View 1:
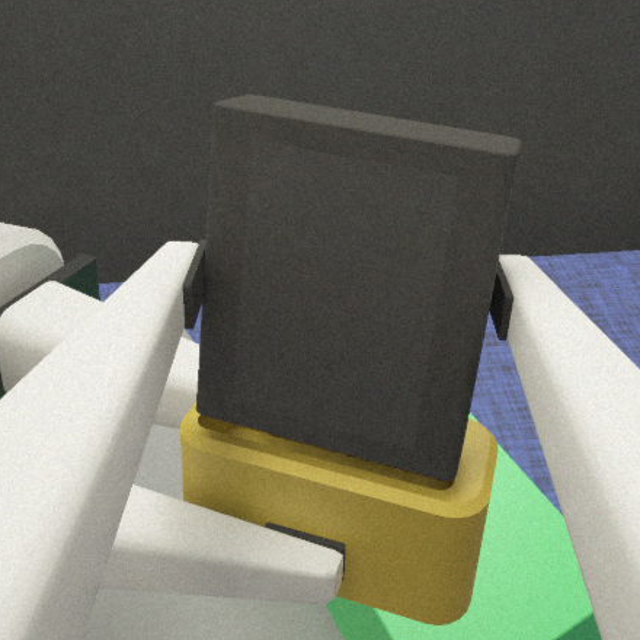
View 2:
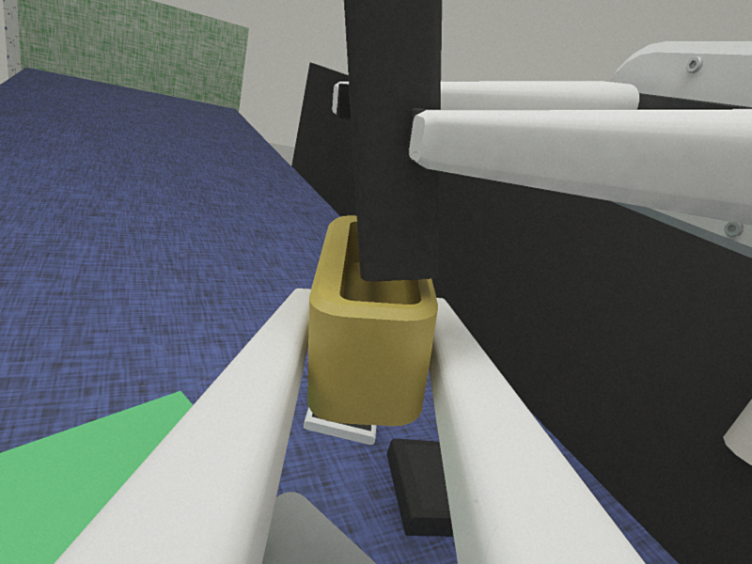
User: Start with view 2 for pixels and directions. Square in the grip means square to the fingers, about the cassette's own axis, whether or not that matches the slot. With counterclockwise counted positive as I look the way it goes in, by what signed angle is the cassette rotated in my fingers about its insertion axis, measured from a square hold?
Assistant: -17°
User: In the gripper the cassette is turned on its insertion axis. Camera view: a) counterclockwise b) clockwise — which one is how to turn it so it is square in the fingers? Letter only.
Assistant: a
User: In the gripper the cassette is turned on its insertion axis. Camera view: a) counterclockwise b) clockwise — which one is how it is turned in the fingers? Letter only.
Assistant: b
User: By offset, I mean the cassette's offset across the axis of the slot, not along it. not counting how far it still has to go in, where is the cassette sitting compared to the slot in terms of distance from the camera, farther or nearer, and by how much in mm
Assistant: farther, 1 mm
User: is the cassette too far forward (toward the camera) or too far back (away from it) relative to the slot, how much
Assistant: too far back, 1 mm
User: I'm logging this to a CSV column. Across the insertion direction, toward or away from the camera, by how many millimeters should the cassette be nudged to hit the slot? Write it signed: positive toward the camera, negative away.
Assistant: 1
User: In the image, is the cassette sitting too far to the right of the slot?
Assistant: Yes
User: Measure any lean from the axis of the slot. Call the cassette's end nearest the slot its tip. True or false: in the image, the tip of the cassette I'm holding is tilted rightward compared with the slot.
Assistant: True
